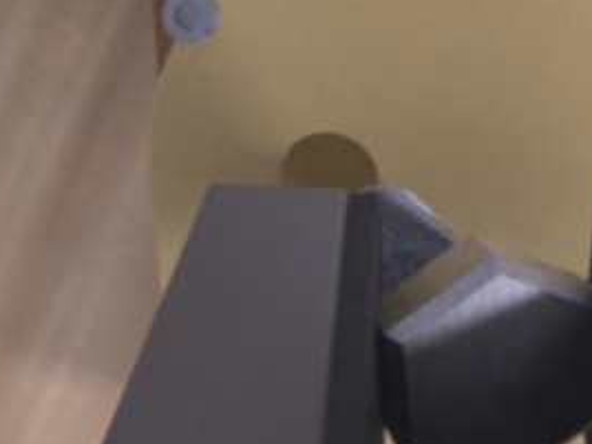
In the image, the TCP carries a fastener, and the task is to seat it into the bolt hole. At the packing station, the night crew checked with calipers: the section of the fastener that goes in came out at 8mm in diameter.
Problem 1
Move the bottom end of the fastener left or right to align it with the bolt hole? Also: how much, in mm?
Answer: left, 4.8 mm
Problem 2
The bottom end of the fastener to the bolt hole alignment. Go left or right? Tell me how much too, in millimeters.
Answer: left, 4.8 mm
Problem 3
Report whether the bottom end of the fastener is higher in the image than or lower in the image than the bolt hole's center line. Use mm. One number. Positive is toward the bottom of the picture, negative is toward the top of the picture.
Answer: 3.6
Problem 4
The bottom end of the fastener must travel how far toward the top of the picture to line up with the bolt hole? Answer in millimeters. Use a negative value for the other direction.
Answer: 3.6
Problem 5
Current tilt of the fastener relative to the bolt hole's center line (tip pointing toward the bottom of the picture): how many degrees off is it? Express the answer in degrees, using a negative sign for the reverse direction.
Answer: -1
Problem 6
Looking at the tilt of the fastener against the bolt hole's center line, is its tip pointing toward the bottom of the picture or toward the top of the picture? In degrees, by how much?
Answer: up, 1°
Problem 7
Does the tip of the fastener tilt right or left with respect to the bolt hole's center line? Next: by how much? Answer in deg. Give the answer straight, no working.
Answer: left, 13°
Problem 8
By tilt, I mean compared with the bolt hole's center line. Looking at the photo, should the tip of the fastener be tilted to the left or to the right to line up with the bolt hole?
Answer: To the right.
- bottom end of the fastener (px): [381, 226]
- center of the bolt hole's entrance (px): [327, 182]
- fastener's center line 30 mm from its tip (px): [470, 336]
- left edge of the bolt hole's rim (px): [275, 180]
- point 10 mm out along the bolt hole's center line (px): [314, 203]
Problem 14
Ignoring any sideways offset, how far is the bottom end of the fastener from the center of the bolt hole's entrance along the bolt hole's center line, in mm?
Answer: Unclear when looking along the axis: roughly 0 to 9 mm. A side view would settle it.
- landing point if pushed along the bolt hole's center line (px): [382, 222]
